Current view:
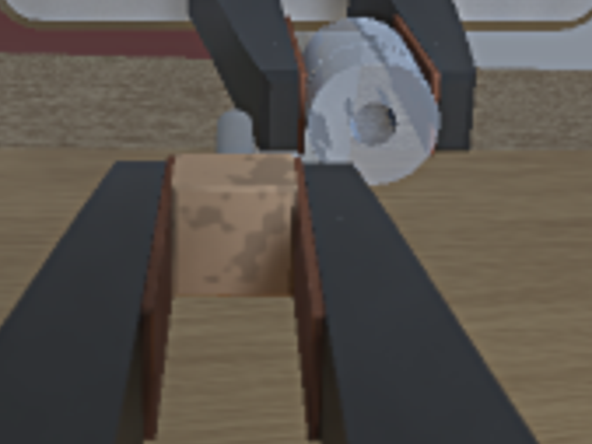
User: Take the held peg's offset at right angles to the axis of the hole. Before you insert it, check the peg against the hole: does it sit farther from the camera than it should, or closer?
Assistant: Closer

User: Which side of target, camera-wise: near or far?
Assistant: Near.

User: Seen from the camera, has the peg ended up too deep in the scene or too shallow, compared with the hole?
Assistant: Too shallow

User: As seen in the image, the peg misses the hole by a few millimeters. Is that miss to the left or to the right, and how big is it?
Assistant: To the left, 17.8 mm

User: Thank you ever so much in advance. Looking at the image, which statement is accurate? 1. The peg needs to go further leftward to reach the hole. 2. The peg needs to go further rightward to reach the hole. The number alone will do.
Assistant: 2
